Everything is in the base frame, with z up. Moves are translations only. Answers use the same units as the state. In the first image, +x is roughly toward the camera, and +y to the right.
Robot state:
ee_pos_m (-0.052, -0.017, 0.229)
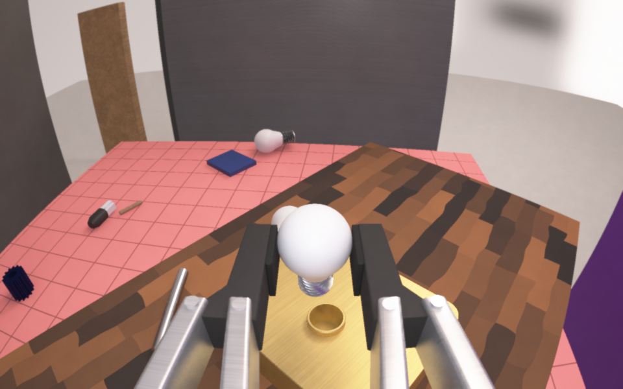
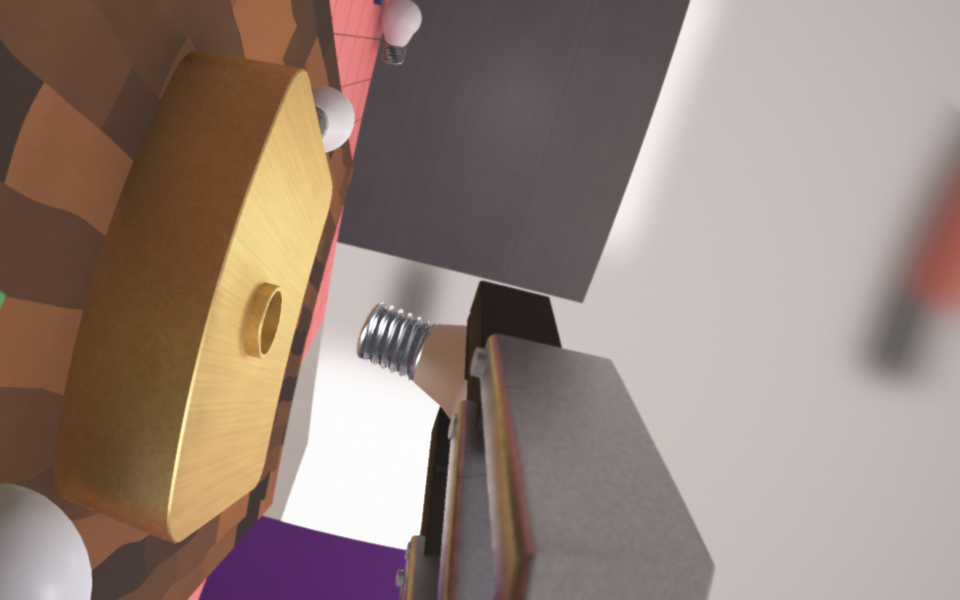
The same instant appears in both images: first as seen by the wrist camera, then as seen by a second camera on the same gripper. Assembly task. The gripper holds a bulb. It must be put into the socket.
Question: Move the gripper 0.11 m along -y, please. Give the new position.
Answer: (-0.052, -0.127, 0.229)
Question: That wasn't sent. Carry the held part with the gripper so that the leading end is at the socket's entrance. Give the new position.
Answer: (-0.051, -0.011, 0.201)
